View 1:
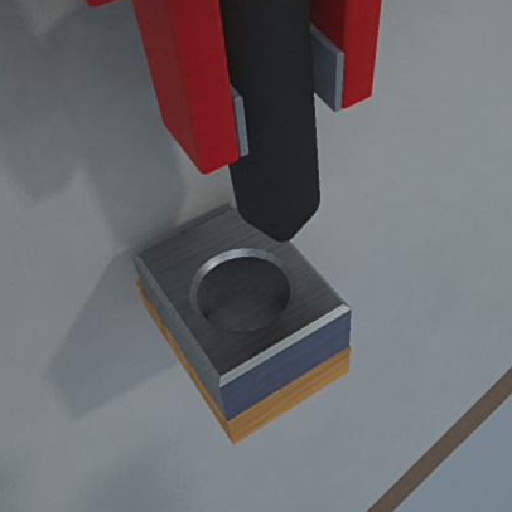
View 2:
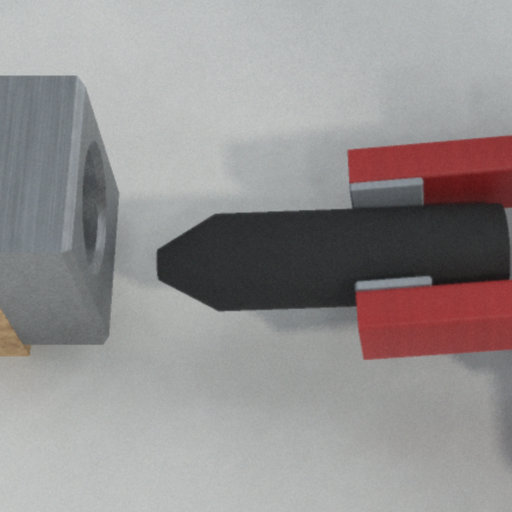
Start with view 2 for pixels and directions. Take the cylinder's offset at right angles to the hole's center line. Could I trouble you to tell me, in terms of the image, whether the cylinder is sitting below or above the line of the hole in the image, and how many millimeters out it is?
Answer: Below, 12 mm

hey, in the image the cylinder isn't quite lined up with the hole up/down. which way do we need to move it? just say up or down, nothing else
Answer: up

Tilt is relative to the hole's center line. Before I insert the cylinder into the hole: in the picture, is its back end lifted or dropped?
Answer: Lifted

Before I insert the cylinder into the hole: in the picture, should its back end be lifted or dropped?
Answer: Dropped

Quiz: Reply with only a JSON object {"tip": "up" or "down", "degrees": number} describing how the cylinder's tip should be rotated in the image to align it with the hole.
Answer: {"tip": "up", "degrees": 2}

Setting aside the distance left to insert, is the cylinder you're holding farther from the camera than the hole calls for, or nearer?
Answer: Nearer

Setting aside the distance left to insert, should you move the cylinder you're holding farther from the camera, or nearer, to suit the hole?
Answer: Farther

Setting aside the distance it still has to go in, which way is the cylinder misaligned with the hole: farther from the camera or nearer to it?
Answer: Nearer
